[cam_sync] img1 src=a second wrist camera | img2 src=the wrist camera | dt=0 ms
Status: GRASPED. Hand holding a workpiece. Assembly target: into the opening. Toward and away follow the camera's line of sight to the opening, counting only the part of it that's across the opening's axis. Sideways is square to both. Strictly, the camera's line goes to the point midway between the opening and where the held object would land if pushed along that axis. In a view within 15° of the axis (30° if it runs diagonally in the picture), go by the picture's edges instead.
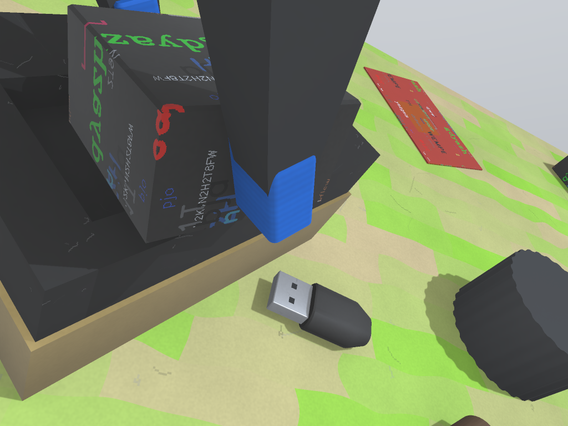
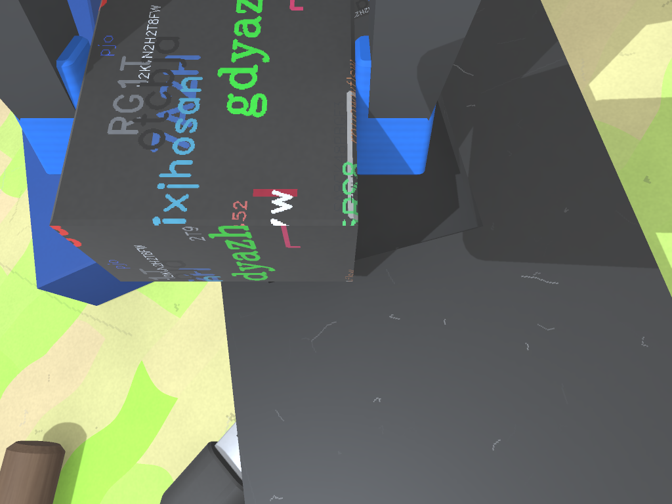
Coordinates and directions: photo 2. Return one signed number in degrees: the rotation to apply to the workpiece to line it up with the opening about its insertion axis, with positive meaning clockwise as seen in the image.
-10

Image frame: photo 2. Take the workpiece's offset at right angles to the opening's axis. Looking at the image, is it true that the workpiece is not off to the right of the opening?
Yes

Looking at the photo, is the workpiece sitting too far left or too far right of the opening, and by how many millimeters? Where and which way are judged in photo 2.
Too far left, 16 mm

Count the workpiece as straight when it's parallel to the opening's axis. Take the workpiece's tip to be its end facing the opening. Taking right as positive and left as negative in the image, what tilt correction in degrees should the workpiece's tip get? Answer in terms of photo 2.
14°

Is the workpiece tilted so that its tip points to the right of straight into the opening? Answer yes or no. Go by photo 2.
no
